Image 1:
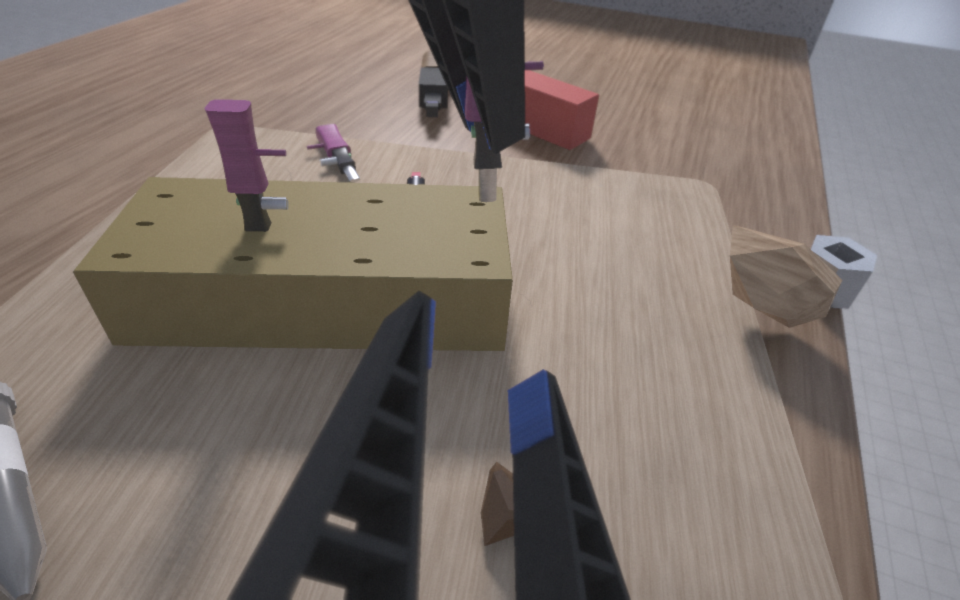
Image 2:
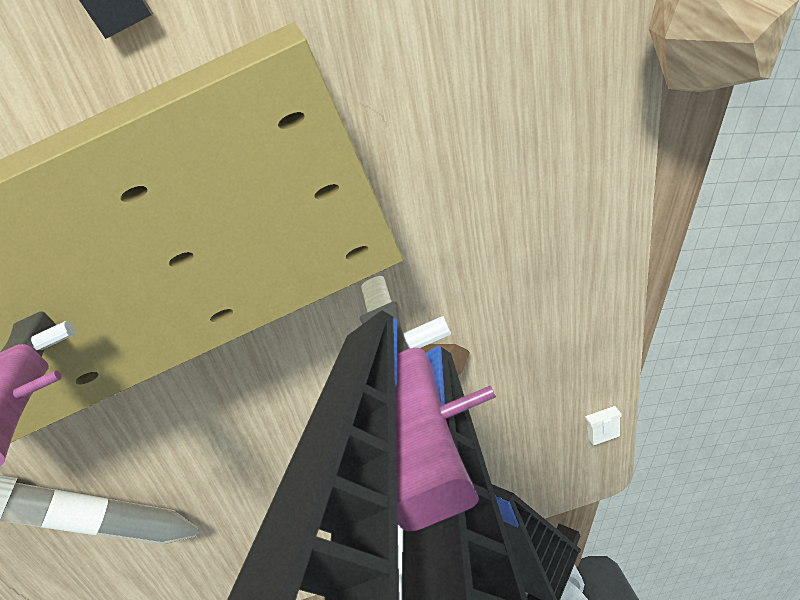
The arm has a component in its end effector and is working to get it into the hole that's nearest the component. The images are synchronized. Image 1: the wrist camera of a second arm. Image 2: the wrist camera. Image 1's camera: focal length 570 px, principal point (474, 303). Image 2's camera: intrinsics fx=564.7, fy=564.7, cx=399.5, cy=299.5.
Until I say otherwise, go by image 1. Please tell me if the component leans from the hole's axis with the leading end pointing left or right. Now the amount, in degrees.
right, 3.3 deg

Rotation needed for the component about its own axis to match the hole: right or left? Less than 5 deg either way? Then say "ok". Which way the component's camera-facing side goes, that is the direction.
ok

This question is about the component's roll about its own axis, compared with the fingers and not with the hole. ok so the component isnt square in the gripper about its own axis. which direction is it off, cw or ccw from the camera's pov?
cw

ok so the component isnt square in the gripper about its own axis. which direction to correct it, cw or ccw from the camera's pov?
ccw

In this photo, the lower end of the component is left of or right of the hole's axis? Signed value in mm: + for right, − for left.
+1

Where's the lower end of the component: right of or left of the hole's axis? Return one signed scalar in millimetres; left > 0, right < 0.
-1

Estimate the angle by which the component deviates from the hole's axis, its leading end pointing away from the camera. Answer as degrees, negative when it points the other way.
+4.7

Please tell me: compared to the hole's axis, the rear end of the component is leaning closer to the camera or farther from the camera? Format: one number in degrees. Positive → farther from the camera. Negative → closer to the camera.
-4.7

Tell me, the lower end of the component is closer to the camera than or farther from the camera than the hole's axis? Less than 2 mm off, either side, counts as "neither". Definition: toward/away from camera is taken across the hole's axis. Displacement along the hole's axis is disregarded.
farther

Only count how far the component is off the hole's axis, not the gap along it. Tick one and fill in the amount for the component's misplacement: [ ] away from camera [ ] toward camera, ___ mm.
Away from camera, 4 mm
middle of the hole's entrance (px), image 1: (480, 263)
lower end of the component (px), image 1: (487, 200)
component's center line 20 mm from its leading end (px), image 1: (487, 150)
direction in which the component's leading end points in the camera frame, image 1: [0.02, 0.69, 0.72]
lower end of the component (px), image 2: (372, 281)
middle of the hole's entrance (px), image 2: (357, 252)
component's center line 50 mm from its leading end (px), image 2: (414, 434)
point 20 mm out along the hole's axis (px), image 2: (369, 285)
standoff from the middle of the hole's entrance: 25 mm
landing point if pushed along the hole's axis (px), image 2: (356, 239)
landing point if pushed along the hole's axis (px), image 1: (483, 257)
